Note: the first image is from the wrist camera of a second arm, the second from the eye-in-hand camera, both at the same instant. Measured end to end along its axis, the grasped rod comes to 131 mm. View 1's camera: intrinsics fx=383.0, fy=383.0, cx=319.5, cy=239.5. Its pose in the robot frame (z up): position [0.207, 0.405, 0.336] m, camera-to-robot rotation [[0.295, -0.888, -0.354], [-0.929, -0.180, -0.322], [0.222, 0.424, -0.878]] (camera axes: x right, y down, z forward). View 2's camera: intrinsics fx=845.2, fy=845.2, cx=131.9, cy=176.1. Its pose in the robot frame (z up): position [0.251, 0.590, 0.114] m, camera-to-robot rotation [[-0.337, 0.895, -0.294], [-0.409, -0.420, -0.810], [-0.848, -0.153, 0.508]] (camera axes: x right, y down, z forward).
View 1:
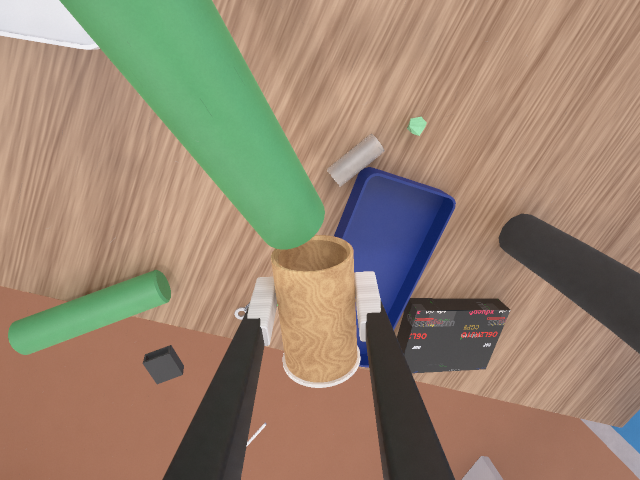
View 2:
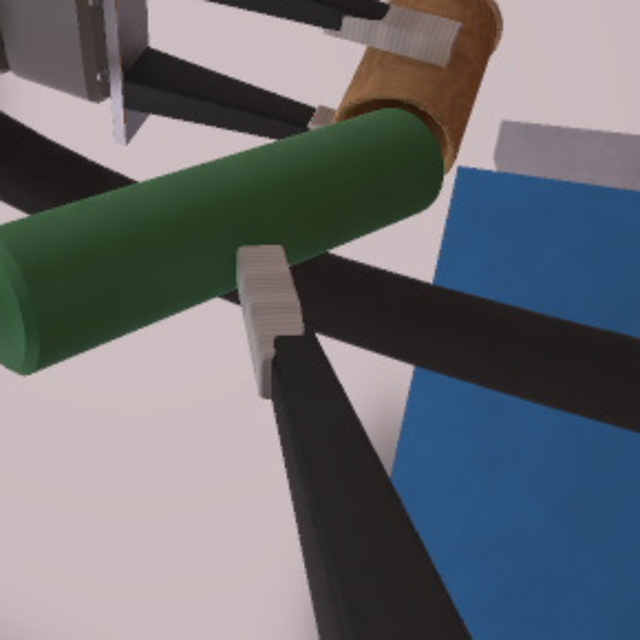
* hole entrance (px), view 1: [312, 251]
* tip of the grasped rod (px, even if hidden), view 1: [293, 222]
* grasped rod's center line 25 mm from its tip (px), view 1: [270, 187]
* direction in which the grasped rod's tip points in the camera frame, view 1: [0.33, 0.53, 0.78]
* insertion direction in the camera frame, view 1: [0.07, 0.90, 0.43]
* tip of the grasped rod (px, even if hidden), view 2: [401, 160]
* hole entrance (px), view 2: [391, 143]
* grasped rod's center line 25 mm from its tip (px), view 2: [342, 181]
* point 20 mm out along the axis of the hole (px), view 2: [373, 187]
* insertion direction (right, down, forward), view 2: [0.44, -0.68, 0.58]
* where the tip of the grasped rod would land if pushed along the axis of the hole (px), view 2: [412, 130]
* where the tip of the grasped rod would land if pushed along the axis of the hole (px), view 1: [296, 248]
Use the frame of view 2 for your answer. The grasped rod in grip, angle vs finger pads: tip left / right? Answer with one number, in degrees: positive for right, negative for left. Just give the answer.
55
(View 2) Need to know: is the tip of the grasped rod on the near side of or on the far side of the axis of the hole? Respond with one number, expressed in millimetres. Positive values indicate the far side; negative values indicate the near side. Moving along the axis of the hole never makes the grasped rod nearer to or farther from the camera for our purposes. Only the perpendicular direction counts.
-8.0
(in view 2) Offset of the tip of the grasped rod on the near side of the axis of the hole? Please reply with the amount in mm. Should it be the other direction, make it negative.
8.0
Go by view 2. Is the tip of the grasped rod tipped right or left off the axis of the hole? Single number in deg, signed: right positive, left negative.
30
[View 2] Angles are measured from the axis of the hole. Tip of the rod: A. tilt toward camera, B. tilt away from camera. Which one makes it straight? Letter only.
A
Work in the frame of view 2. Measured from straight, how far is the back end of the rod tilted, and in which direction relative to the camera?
15°, toward the camera
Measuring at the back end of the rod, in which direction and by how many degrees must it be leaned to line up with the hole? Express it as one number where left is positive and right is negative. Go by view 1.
-18°
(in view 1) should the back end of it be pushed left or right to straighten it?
right
